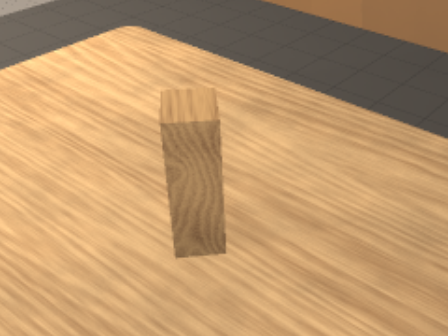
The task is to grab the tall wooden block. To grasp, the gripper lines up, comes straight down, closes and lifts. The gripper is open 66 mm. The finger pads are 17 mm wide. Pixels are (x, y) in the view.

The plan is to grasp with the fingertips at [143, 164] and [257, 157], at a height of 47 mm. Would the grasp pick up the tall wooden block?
Yes
